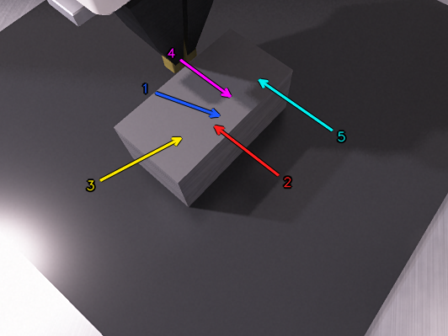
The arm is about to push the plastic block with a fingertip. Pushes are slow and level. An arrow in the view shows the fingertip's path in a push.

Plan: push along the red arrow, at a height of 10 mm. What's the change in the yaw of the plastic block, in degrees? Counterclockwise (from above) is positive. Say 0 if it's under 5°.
0
